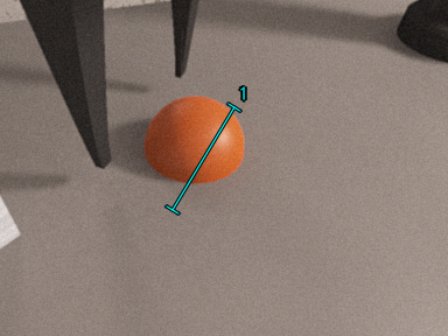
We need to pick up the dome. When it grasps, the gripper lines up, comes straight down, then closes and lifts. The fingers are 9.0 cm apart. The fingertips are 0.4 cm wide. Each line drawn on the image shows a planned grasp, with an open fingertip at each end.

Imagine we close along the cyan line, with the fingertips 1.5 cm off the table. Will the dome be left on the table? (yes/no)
yes
